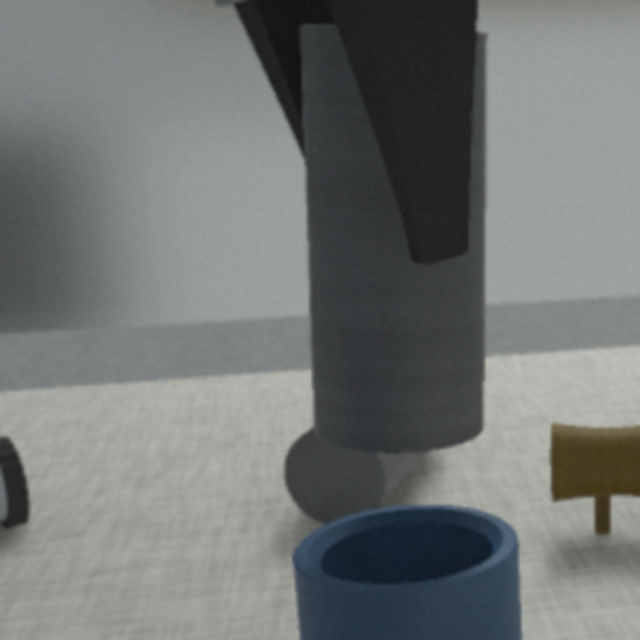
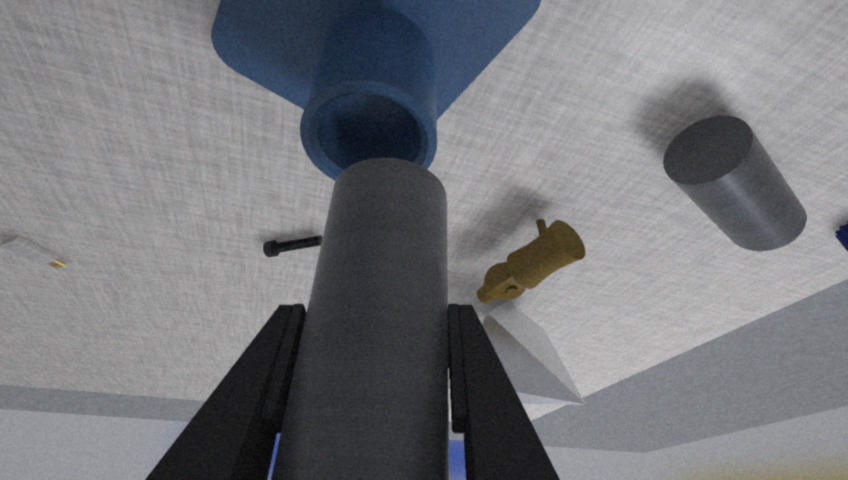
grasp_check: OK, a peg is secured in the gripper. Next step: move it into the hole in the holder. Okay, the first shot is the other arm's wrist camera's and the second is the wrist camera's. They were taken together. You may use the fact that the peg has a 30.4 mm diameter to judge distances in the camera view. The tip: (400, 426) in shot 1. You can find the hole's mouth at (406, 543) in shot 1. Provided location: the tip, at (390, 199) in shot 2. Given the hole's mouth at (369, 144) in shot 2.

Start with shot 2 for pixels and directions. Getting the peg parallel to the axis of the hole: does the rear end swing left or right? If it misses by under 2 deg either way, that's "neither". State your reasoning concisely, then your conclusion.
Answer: Tip at (390, 199)
50 mm back along its center line: (370, 394)
If it were straight, that would be at (376, 390)
The difference has a component of 5.3 px left
At about 5.18 px/mm, that's 5.3 / 5.18 = 1.0 mm
Its rear end leans asin(1.0 / 50) = 1° that way, so its tip points right
=> neither

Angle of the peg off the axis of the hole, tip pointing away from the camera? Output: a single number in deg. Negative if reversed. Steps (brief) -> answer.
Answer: Tip at (390, 199)
50 mm back along its center line: (370, 394)
If it were straight, that would be at (376, 390)
The difference has a component of 3.7 px farther from the camera
At about 1.56 px/mm, that's 3.7 / 1.56 = 2.4 mm
Its rear end leans asin(2.4 / 50) = 3° that way, so its tip points closer to the camera
=> -3

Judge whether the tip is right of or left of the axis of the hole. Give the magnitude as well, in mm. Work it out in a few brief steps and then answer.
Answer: Tip at (390, 199), hole at (369, 144)
Gap along the axis ≈ 19.6 mm
Pushed straight in, it lands at (393, 151)
Its miss has a component of 25.0 px right
Scale that way ≈ 3.41 px/mm
Offset = 25.0 / 3.41 = 7.3 mm
=> 7.3 mm right

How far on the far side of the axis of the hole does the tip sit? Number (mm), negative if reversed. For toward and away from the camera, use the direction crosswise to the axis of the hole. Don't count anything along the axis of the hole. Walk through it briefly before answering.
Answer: Shot 2: tip at (390, 199), hole at (369, 144)
Shot 1: tip at (400, 426), hole at (406, 543)
Let g be the gap along the axis, d the offset away from shot 2's camera, and s the offset to the right in shot 2
s ≈ 7.3 mm
In shot 2 it looks 13.5 mm out along the axis: 0.64 g + 0.77 d - 0.04 s = 13.5
In shot 1 it looks 21.0 mm out along the axis: 0.93 g + 0.07 d + 0.37 s = 21.0
Solving: g = 19.6 mm, d = 1.7 mm
=> +1.7

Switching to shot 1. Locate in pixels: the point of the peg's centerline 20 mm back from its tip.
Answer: (398, 318)

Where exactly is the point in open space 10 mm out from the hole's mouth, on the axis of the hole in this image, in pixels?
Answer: (403, 490)

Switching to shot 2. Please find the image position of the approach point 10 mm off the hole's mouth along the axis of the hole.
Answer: (366, 167)

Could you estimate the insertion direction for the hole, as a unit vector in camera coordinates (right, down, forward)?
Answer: [0.00, -0.79, 0.61]

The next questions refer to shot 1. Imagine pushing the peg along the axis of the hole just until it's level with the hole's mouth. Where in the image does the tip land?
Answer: (406, 527)
